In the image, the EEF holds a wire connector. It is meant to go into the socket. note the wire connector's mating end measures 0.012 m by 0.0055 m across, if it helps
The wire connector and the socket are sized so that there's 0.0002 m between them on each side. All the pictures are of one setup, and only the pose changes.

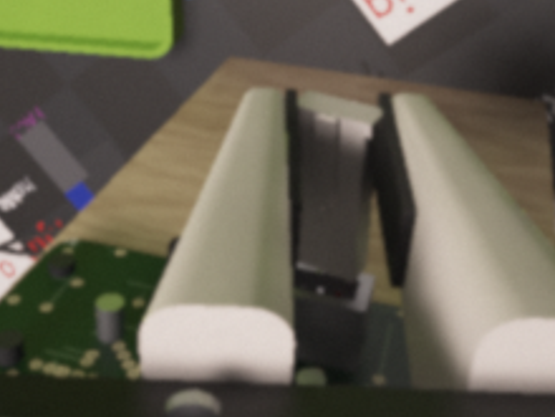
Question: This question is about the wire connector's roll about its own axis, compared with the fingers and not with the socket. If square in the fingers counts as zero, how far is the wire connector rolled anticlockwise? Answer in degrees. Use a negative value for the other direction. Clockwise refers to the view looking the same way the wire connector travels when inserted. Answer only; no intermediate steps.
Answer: -29.6

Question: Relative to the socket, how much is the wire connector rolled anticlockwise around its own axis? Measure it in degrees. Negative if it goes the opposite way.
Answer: -14.0

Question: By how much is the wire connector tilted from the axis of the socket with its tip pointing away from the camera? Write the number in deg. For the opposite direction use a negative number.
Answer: 1.7

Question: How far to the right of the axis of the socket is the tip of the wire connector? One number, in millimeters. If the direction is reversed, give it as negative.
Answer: 1

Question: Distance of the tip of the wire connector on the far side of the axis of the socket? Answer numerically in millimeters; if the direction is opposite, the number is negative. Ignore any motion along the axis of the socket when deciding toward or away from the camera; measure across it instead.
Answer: 2

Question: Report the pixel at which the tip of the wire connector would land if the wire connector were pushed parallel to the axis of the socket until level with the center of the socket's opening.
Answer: x=327, y=277

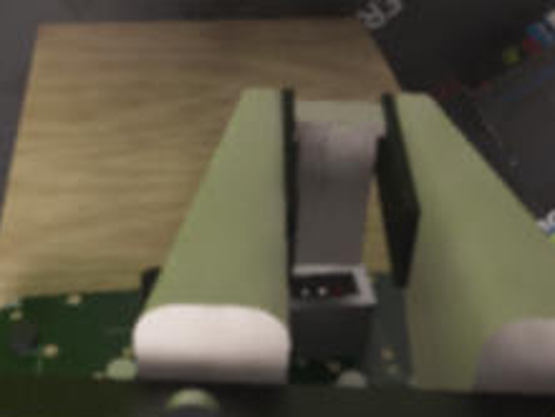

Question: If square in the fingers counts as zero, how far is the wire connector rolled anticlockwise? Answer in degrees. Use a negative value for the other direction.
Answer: 0.0

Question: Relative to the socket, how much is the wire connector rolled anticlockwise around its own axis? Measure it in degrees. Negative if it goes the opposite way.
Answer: -9.3

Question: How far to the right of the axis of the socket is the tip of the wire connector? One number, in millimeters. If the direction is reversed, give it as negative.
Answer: 0

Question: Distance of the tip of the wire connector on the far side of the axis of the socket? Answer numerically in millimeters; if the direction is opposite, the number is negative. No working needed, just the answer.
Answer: 2

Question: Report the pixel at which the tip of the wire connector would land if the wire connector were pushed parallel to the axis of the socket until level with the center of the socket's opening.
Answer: x=322, y=276

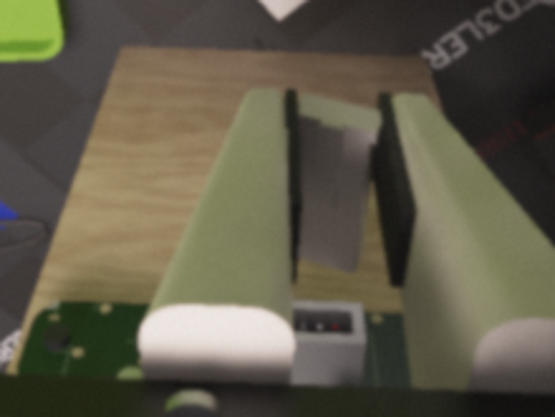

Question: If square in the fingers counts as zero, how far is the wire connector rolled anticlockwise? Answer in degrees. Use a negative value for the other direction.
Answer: -20.3

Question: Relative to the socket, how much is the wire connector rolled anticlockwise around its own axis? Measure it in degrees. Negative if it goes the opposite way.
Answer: -20.3

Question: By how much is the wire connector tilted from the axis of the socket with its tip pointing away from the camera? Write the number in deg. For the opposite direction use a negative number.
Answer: 0.2

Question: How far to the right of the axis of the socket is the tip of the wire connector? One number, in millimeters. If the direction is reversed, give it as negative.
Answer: 0

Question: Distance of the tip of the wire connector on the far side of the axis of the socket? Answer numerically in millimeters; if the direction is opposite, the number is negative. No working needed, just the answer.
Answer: -3

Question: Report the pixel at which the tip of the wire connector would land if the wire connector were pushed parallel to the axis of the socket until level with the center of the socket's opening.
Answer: x=316, y=333

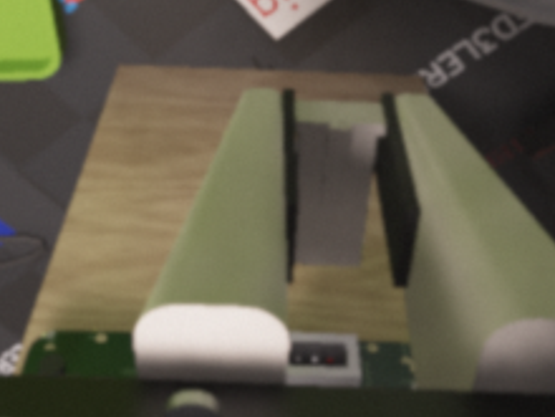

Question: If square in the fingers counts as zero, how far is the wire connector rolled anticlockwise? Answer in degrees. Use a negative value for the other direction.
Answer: 0.0

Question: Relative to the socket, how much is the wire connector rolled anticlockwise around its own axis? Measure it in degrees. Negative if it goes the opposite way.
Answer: 0.0

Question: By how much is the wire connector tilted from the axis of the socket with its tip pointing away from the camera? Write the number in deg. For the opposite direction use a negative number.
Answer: 0.0

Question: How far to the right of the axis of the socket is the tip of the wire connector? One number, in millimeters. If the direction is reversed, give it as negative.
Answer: 0

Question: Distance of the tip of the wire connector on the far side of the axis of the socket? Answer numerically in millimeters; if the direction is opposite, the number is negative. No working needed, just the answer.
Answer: 0

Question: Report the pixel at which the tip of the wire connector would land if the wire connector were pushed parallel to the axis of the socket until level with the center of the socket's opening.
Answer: x=315, y=353

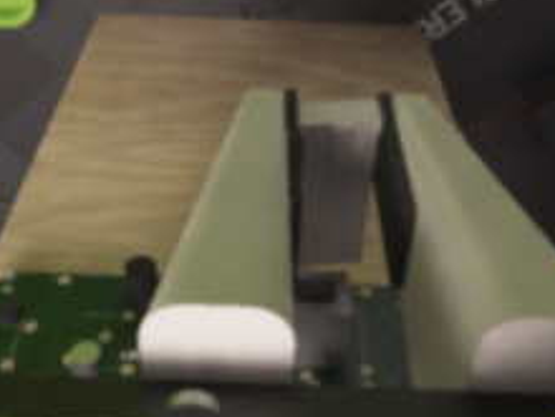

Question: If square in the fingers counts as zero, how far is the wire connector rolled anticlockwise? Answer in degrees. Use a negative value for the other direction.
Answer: 10.2

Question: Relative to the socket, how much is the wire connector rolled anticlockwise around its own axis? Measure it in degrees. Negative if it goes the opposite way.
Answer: 10.2

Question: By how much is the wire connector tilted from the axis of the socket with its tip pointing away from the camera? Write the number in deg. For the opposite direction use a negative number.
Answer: 0.2

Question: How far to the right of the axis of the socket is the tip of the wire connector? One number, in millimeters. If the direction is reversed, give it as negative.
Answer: 3

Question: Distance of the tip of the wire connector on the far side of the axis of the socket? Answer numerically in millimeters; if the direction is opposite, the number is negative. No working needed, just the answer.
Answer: 6

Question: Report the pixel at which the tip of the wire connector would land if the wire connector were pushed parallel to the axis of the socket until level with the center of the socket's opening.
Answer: x=323, y=266

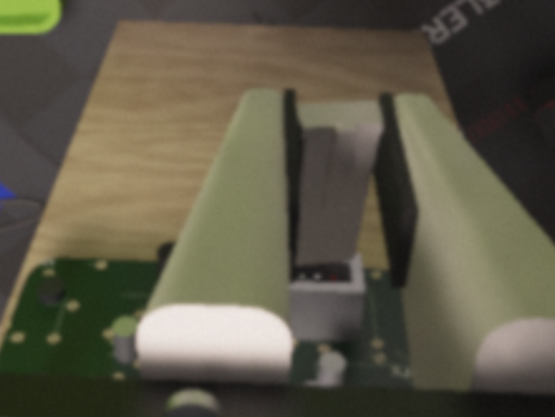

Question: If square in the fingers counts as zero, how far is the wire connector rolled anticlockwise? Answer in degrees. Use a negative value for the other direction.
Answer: 12.9

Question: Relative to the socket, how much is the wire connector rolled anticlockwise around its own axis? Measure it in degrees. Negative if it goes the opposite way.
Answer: 13.0

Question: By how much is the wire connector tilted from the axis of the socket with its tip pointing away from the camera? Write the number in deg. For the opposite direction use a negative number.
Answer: 2.0

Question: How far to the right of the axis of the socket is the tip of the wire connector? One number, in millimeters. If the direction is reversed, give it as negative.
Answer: 0

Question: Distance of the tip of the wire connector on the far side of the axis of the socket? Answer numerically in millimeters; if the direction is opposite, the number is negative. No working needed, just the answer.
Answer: -6

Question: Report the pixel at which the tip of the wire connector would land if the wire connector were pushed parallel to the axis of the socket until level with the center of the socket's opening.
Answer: x=313, y=294
